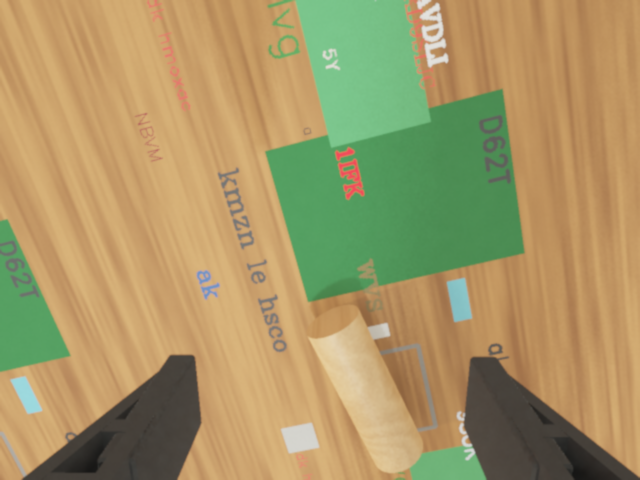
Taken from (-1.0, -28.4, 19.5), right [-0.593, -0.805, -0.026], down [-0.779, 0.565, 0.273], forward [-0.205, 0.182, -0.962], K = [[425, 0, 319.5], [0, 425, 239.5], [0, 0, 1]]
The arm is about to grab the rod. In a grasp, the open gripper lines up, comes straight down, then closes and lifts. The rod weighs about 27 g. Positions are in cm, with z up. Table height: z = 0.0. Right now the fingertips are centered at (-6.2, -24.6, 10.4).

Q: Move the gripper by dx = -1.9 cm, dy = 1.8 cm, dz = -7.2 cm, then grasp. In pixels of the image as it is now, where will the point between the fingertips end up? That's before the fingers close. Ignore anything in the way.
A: (324, 340)

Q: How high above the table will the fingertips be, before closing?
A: 3.2 cm

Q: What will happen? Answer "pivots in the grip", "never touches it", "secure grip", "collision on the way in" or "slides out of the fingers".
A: never touches it

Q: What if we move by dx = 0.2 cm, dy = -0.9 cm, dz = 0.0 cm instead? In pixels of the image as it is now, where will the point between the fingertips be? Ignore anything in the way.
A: (357, 365)
